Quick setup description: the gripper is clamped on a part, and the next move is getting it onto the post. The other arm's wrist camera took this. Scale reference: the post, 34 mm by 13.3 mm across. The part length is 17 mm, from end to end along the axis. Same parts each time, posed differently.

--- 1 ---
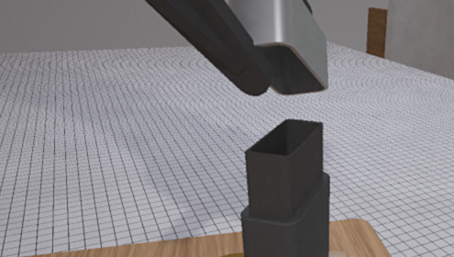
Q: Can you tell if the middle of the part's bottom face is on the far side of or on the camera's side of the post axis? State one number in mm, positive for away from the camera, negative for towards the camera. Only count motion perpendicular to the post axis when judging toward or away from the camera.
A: +5.9
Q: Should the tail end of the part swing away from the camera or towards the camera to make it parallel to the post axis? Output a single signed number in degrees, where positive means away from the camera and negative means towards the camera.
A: -33
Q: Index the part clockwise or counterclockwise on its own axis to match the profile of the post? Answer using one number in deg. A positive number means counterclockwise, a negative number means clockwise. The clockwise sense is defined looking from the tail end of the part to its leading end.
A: 0
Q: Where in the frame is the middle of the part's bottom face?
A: (284, 73)
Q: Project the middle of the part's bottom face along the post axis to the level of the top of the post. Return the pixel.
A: (286, 129)
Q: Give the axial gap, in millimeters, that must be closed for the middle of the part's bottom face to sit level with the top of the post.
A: 17.1 mm

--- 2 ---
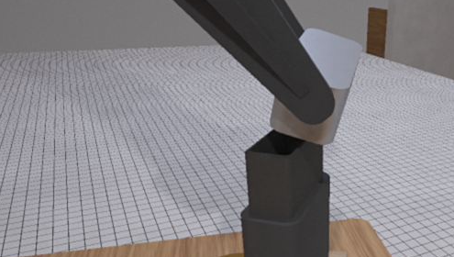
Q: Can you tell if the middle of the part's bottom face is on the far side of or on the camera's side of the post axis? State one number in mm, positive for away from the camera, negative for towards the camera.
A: +2.9
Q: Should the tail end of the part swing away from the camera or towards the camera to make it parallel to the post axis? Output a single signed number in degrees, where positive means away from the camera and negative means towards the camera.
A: +12
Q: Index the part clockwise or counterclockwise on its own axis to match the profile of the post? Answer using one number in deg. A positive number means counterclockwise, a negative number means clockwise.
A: -7
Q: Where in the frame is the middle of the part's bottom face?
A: (312, 108)
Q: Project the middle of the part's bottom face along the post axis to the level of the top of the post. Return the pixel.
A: (312, 133)
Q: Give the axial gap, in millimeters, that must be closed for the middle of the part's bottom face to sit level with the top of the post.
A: 7.7 mm

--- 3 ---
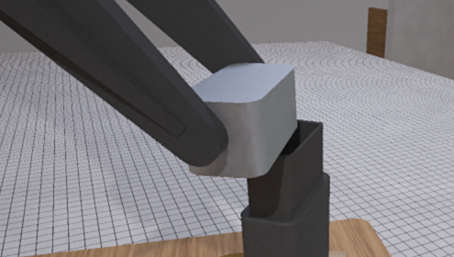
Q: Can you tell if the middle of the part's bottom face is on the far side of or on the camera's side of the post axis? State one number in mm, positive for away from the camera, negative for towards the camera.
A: -18.2
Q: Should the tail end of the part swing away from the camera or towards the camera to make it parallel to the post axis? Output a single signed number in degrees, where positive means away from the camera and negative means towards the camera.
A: +1
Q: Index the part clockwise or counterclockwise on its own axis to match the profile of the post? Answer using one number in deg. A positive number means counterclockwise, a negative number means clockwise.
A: -7
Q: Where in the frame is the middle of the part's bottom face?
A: (249, 145)
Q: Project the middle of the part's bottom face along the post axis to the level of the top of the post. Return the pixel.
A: (250, 160)
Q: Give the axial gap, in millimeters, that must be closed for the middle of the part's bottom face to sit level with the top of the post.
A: 4.0 mm

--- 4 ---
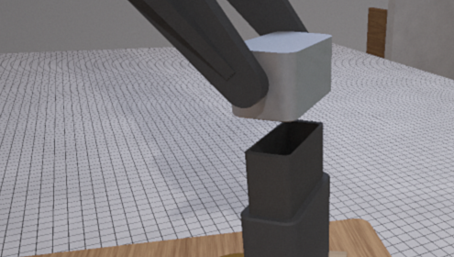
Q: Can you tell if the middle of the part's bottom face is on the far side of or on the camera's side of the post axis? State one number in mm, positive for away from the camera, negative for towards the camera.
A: 0.0
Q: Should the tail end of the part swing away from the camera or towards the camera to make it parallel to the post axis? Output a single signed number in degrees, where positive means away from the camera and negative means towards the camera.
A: 0
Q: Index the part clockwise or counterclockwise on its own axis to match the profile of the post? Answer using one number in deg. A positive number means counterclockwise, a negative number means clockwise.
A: 0
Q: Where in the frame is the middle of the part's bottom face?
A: (286, 101)
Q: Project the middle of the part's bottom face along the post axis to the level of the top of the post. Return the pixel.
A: (287, 136)
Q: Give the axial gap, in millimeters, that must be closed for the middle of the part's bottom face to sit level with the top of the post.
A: 10.5 mm

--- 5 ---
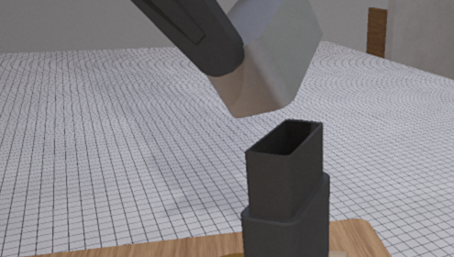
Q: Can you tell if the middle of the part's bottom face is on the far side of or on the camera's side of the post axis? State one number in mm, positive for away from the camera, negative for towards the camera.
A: -5.7
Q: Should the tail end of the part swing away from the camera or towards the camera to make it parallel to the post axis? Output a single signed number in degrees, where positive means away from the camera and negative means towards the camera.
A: +13
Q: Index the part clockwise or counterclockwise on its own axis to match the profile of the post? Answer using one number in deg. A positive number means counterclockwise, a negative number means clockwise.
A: 0
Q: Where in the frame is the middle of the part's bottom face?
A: (280, 71)
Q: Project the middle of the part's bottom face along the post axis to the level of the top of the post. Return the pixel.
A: (283, 142)
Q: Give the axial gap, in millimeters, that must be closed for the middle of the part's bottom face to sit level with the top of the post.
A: 19.9 mm

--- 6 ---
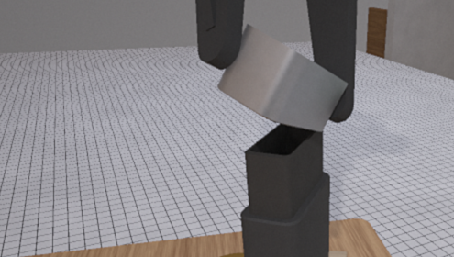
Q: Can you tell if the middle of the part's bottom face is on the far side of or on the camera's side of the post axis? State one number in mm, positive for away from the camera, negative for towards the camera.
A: -6.5
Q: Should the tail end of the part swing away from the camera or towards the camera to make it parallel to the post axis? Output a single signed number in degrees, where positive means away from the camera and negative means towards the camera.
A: -9
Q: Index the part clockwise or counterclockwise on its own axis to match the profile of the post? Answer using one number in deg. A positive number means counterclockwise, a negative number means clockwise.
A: +9
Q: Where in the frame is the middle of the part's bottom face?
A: (275, 112)
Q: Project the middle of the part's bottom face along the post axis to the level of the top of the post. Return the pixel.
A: (276, 143)
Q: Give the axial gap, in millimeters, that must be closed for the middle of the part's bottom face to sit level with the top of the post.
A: 9.2 mm

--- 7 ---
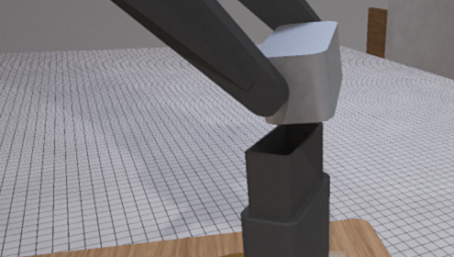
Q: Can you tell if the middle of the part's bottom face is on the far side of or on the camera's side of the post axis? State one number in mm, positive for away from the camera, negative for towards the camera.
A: -1.9
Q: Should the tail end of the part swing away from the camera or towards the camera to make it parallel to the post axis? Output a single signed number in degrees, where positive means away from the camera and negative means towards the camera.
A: +4
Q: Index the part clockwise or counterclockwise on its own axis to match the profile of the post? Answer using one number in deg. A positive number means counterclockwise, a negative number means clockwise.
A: -10
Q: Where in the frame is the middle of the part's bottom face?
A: (307, 97)
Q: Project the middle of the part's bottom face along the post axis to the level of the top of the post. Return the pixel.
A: (308, 138)
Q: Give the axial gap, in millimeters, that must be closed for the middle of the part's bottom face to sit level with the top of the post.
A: 12.1 mm

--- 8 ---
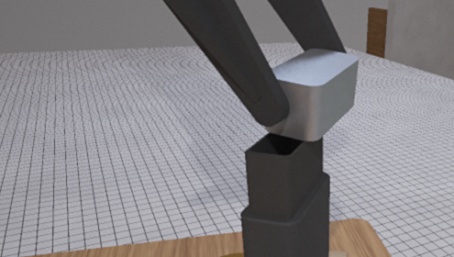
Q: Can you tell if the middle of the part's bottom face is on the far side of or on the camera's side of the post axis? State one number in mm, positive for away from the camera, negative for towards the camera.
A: +14.4
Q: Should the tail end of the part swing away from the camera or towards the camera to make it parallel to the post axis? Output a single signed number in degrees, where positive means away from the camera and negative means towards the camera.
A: +6
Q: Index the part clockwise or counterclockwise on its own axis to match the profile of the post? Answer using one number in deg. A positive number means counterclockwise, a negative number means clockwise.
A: +5
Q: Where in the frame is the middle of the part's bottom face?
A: (312, 115)
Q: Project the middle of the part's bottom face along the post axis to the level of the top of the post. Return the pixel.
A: (312, 121)
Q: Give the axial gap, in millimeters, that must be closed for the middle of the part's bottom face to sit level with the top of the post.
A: 2.0 mm
